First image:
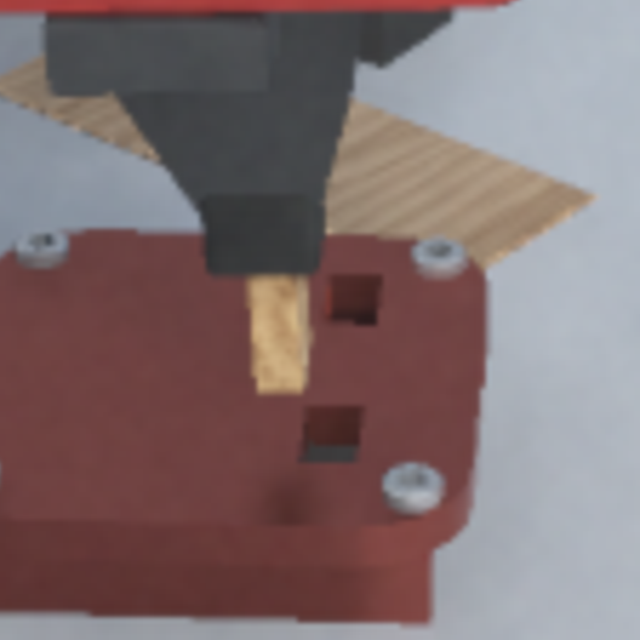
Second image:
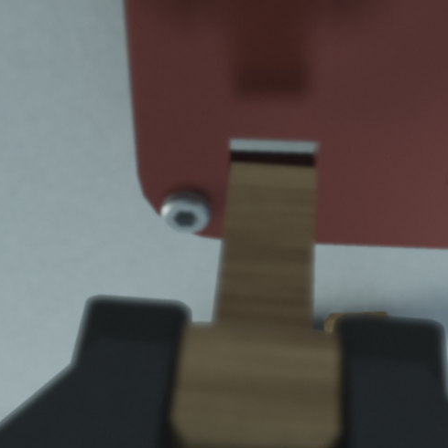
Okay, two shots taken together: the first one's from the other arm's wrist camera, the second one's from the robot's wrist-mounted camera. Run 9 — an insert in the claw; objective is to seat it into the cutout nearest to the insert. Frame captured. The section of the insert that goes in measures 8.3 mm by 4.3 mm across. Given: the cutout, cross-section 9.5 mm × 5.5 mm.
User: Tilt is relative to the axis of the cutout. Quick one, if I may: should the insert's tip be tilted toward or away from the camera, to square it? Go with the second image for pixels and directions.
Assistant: Toward

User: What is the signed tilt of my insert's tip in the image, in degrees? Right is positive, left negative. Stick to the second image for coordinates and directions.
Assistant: 3°

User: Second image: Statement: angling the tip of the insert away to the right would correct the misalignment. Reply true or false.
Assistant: false

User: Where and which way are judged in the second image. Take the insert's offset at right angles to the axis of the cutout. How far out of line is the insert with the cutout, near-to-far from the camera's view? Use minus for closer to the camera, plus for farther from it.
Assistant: -4.3 mm
